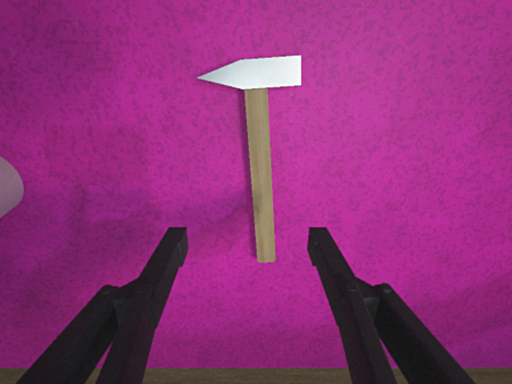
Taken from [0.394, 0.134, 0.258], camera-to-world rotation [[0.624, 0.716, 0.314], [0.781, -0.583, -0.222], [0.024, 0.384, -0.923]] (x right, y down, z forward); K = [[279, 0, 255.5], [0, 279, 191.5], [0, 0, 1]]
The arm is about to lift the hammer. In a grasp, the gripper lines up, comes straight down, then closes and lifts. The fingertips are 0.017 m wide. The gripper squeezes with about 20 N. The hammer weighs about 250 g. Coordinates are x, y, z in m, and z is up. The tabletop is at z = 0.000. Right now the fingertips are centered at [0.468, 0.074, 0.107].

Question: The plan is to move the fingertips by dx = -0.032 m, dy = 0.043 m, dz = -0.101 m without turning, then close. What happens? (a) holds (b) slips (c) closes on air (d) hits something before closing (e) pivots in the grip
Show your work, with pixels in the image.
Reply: Open fingertips: [220, 127] and [304, 128]
Their height above the table: 0.005 m
Way in: clear.
The fingers overlap it by 0.011 m from their tips.
Width at the pads: 0.020 m
Once gripped, the pads press on it head-on.
Weight: about 250 g
Center of mass: [258, 89], 0.033 m horizontally from the middle of where it's gripped
The pads can hold that.
Answer: a
